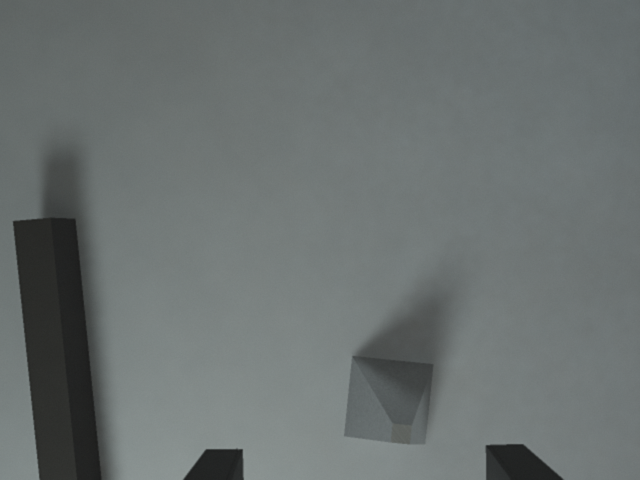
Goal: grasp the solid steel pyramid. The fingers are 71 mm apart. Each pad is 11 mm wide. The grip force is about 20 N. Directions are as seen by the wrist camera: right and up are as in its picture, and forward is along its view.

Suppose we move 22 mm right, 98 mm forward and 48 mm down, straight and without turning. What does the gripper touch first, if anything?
Nothing
